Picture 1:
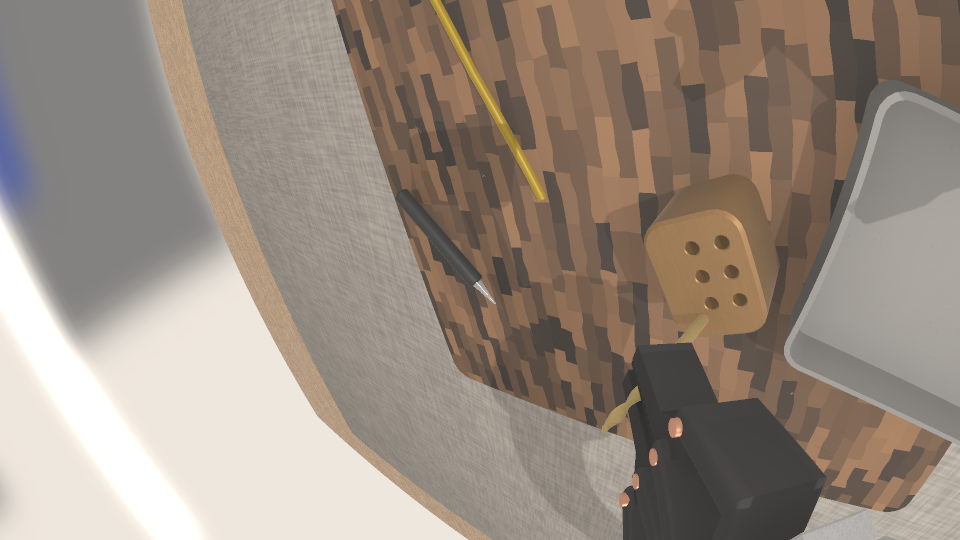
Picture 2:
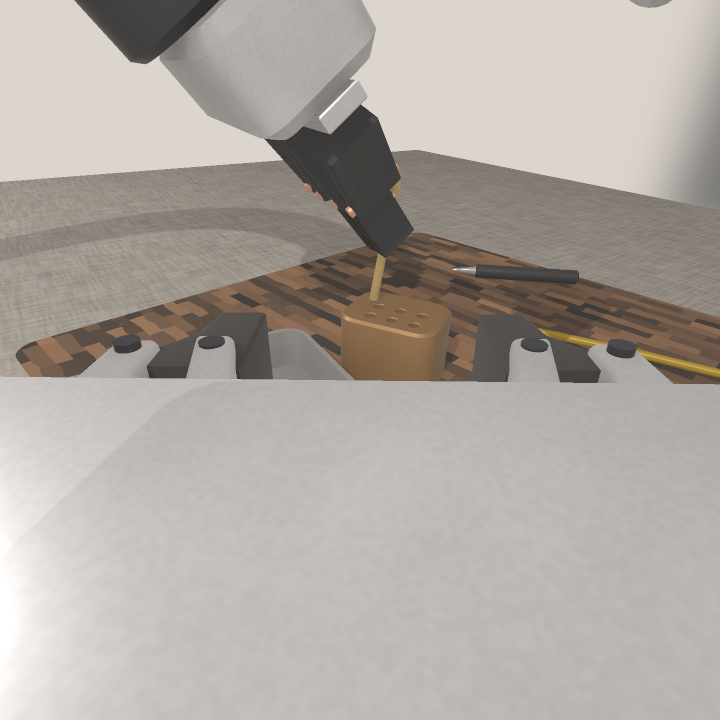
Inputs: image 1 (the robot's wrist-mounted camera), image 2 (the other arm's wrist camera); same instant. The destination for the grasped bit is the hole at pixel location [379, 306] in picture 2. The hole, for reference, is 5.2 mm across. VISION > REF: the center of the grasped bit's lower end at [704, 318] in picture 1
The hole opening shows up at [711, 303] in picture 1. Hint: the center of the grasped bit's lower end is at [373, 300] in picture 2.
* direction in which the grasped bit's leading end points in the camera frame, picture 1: [0.75, -0.43, 0.50]
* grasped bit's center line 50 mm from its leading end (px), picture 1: [628, 404]
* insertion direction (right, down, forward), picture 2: [-0.03, 0.84, 0.53]
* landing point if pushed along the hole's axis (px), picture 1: [704, 317]
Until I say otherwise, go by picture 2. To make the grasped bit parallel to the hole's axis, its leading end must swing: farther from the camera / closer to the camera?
farther
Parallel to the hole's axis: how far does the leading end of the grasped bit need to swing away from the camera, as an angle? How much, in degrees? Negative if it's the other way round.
5
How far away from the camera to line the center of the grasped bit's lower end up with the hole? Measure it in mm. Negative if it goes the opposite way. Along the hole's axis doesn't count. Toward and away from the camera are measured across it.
-6
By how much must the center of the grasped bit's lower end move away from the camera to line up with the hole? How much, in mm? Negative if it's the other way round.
-6
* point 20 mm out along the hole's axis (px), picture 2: [381, 267]
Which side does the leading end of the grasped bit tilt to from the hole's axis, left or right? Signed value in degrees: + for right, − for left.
-8
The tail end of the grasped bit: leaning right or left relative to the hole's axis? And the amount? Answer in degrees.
right, 8°
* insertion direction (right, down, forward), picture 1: [0.63, -0.50, 0.59]
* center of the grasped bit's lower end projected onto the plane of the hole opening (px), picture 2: [373, 300]
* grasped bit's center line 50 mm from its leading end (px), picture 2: [393, 196]
